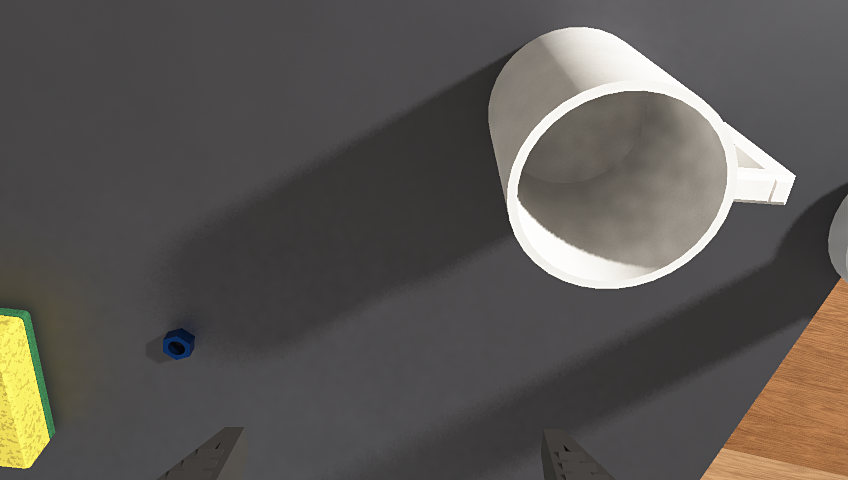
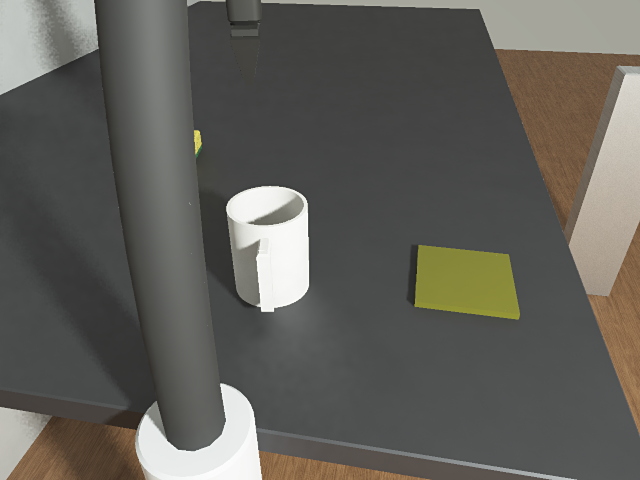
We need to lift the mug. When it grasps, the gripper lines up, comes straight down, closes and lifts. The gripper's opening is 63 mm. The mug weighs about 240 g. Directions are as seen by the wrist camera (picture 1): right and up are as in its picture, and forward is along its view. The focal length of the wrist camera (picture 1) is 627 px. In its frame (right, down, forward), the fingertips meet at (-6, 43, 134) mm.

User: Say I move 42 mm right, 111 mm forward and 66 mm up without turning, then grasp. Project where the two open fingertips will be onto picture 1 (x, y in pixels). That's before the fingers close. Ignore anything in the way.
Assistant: (435, 180) and (597, 180)

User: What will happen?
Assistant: It's held firmly, and lifts cleanly.

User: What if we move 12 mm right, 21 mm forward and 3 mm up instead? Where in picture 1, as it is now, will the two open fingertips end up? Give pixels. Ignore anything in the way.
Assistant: (320, 401) and (576, 402)

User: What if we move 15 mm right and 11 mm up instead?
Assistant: (314, 386) and (610, 387)

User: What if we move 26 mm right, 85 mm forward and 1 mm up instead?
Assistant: (389, 359) and (569, 359)

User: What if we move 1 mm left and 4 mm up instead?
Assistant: (243, 421) and (539, 423)

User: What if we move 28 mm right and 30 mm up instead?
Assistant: (378, 298) and (675, 299)

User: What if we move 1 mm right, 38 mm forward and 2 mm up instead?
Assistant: (289, 386) and (518, 387)

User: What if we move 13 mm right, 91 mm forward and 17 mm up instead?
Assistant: (355, 312) and (531, 312)
